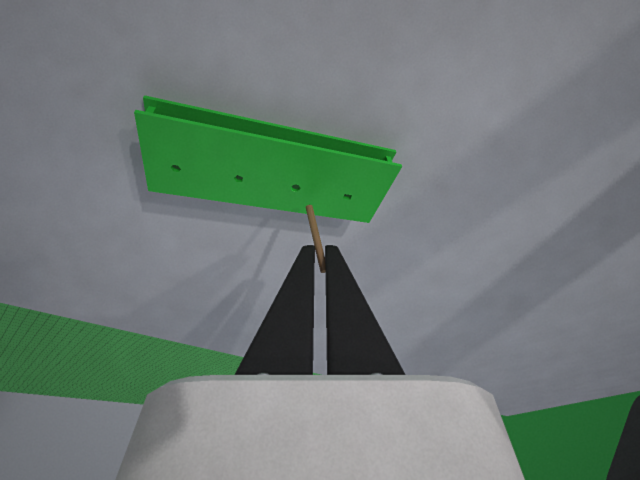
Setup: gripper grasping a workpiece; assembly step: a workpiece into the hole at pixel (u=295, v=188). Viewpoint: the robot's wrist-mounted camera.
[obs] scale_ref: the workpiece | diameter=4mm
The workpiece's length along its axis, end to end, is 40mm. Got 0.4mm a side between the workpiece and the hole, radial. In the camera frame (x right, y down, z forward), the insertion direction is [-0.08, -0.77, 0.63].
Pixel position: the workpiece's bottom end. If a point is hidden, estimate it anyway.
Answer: (308, 206)
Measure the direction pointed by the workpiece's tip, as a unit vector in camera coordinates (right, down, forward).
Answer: [-0.21, -0.88, 0.42]
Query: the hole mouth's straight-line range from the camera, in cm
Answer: 17.2 cm
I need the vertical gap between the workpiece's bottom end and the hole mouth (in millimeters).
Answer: 6 mm
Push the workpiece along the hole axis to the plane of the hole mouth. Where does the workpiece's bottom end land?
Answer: (308, 198)
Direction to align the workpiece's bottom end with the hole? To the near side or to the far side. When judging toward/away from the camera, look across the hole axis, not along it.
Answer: near side
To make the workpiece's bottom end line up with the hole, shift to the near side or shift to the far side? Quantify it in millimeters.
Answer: near side, 8 mm
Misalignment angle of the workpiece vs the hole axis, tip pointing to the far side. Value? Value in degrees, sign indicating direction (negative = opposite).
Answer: -13.8
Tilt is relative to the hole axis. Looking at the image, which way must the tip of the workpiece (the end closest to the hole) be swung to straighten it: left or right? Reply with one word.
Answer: right
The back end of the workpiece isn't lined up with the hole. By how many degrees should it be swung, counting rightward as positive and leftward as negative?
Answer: -8.0°
